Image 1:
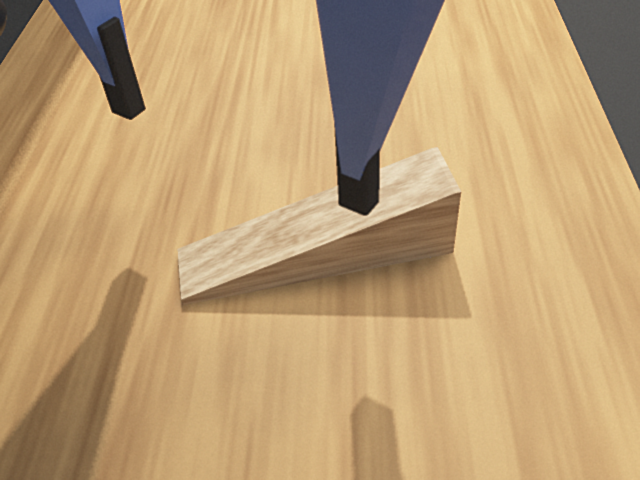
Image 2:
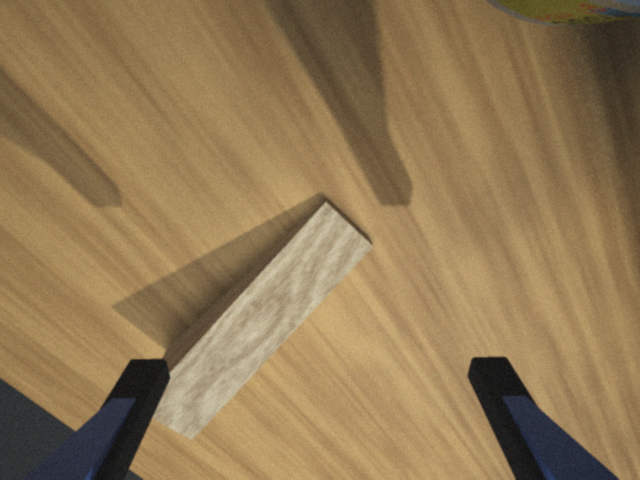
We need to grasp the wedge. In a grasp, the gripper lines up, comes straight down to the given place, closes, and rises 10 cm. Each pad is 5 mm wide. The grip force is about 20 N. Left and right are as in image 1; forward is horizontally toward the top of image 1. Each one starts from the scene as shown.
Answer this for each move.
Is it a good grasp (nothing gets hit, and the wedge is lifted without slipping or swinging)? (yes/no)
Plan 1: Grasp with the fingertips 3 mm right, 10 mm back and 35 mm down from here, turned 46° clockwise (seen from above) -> yes
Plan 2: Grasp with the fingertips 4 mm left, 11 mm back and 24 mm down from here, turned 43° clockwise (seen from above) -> no
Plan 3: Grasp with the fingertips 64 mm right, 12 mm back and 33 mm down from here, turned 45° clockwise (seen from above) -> yes
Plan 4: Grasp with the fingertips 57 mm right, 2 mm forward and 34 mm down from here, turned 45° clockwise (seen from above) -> yes
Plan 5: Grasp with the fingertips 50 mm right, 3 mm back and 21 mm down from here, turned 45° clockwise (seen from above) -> yes
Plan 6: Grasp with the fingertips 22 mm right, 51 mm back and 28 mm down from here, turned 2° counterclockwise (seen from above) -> no
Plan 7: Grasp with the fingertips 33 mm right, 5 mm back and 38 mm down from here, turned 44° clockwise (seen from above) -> yes
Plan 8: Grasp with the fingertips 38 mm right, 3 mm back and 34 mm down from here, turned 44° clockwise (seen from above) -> yes
